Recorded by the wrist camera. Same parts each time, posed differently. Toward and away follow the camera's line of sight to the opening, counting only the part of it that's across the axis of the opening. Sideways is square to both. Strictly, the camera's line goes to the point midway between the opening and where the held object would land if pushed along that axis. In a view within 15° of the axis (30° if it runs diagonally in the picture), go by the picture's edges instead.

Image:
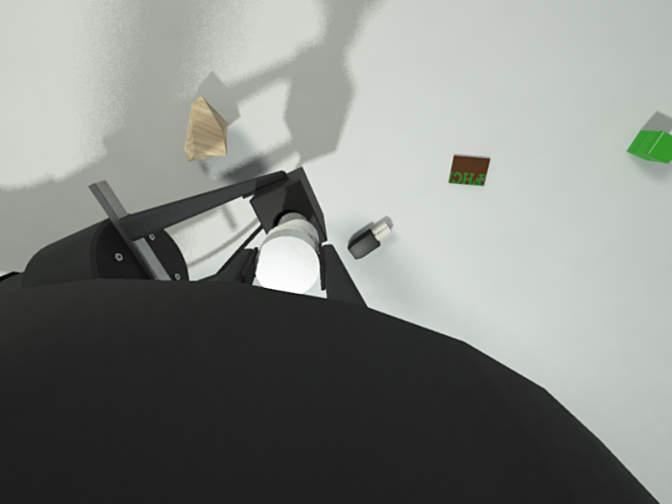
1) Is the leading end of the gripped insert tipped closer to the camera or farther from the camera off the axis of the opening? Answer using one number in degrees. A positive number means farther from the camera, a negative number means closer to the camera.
0
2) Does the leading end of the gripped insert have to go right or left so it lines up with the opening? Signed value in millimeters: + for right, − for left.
-2
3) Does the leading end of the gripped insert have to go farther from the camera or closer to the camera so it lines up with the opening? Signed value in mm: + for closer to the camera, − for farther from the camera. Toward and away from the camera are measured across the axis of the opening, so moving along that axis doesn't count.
-2

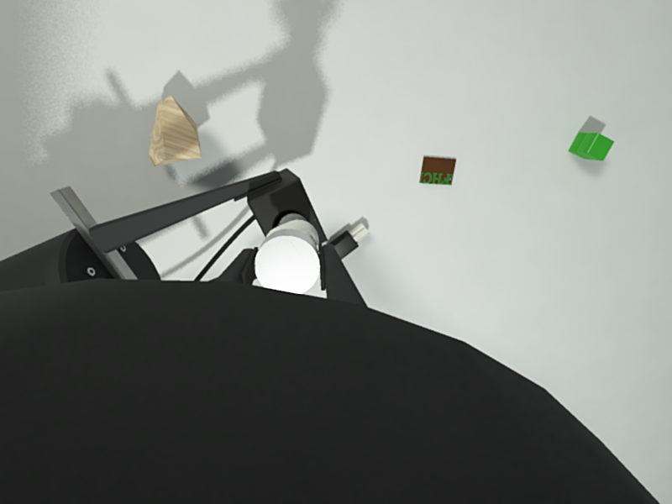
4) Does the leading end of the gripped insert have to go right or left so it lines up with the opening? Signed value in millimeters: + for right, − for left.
-1
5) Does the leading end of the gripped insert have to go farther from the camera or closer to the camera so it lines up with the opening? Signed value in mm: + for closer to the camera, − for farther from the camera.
1
